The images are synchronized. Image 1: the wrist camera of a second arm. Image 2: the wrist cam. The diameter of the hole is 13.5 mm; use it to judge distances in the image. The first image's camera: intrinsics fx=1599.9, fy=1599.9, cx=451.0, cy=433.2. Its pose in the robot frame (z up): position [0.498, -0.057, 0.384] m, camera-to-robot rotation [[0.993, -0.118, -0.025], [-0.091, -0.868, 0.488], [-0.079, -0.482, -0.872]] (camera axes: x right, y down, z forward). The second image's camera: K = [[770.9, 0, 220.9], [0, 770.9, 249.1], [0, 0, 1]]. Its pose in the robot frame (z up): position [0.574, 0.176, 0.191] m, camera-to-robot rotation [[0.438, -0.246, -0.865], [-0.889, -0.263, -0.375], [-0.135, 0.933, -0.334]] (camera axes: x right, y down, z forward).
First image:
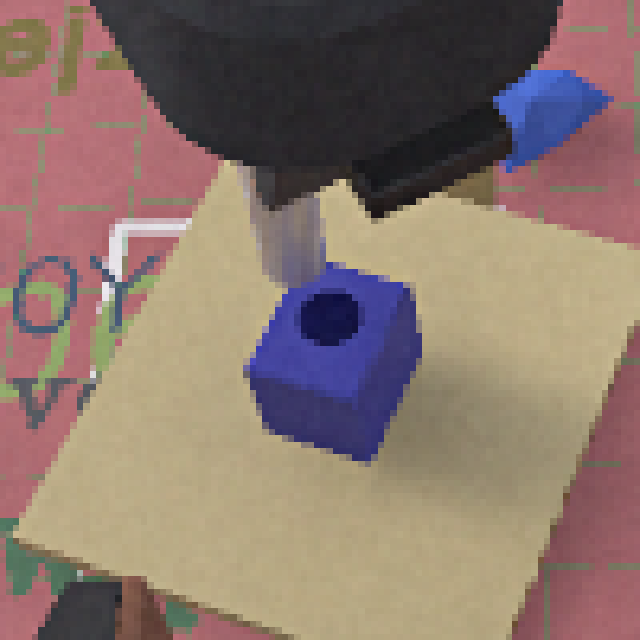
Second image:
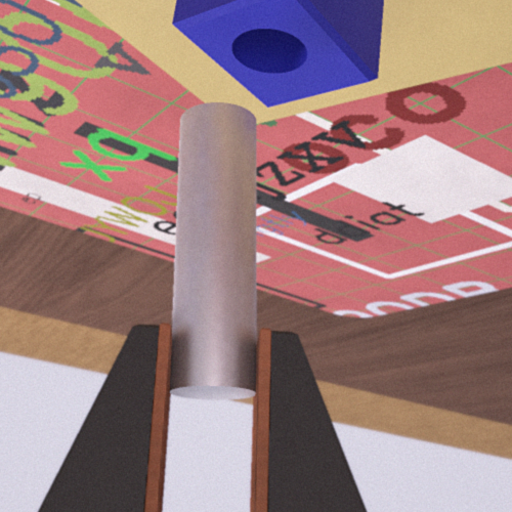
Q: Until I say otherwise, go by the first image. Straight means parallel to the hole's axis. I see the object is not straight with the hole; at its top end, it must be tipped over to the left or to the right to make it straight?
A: It must be tipped to the left.
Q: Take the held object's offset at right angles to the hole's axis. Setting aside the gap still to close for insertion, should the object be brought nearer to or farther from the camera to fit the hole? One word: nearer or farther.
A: nearer
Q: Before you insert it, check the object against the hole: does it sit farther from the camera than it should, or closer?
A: Farther
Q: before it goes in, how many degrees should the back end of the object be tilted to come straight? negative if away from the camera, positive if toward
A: -6.5°
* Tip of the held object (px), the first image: [294, 257]
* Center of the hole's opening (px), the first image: [330, 317]
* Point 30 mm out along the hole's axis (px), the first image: [306, 230]
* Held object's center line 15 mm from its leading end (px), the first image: [286, 218]
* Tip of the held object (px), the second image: [218, 122]
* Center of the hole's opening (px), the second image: [269, 51]
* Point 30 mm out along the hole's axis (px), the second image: [248, 206]
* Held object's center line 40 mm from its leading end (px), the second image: [213, 348]
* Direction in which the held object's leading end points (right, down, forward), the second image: [0.02, -0.94, 0.34]
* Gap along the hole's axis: 14.2 mm
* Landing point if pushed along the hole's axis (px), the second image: [229, 53]
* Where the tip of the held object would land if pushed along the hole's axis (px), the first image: [305, 297]
